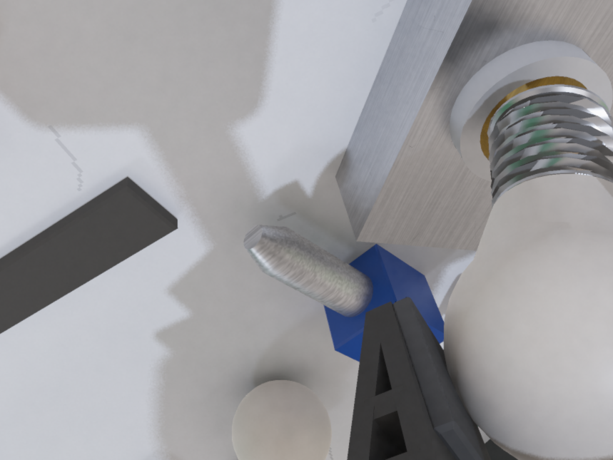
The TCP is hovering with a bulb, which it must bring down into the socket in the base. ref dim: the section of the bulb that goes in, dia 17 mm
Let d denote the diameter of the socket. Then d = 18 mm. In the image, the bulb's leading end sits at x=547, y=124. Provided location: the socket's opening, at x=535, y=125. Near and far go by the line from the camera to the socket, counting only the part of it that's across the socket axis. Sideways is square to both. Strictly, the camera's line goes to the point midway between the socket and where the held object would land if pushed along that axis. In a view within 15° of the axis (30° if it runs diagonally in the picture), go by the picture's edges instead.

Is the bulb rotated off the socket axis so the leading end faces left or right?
right

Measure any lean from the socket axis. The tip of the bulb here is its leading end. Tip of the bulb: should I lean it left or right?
Left.

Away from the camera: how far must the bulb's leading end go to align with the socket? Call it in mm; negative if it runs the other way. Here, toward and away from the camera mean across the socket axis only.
4.8

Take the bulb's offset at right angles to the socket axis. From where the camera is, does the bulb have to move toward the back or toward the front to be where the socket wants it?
back

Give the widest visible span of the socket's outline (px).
122

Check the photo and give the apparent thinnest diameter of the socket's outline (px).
78

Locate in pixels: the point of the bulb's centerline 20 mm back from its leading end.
x=561, y=234

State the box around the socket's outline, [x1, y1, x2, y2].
[480, 76, 591, 168]

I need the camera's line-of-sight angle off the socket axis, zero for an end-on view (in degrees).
47

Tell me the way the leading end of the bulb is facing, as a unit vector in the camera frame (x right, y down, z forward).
[0.18, -0.78, 0.60]

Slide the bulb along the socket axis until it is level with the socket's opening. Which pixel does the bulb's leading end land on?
x=530, y=102

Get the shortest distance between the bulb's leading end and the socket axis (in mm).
5.0
